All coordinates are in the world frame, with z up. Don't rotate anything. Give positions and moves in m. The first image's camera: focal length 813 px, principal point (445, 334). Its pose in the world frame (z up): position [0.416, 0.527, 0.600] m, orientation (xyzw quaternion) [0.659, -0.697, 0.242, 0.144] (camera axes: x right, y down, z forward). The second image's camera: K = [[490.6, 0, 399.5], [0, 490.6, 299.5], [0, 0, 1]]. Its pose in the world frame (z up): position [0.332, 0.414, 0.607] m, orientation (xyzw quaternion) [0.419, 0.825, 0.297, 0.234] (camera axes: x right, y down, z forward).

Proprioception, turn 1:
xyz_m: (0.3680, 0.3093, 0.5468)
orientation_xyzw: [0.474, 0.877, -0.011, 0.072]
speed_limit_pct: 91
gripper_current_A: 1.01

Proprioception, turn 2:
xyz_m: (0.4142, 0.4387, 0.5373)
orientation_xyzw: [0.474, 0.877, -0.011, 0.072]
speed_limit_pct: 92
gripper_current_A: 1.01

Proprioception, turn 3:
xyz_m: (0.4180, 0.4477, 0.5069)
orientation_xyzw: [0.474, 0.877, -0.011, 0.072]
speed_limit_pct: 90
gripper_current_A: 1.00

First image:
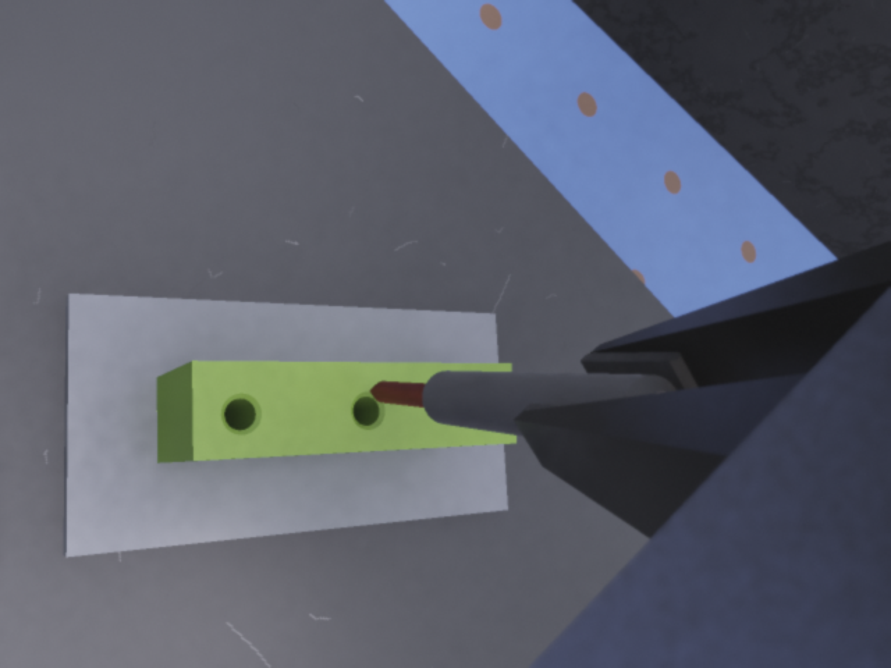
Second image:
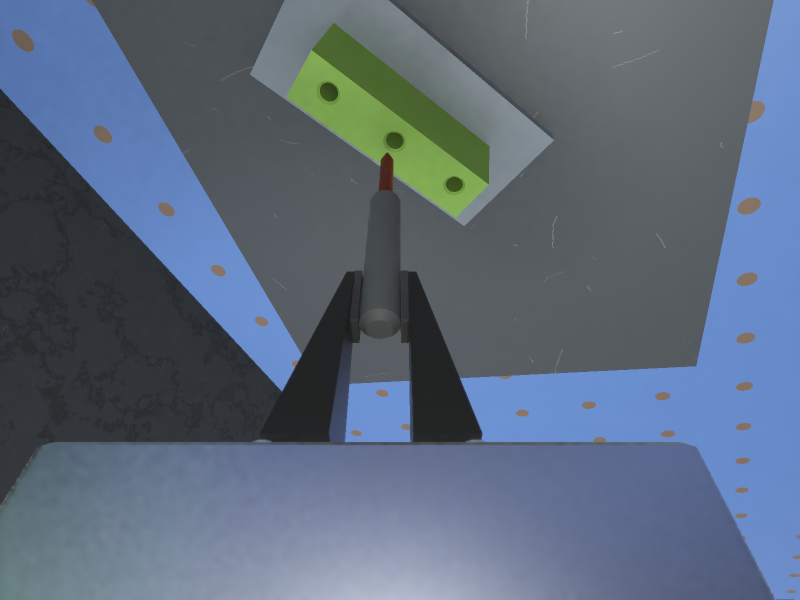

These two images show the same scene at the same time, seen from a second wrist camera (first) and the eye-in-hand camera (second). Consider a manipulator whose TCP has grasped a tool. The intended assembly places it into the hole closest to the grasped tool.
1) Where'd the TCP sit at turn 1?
(0.3680, 0.3093, 0.5468)

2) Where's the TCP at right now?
(0.4180, 0.4477, 0.5069)
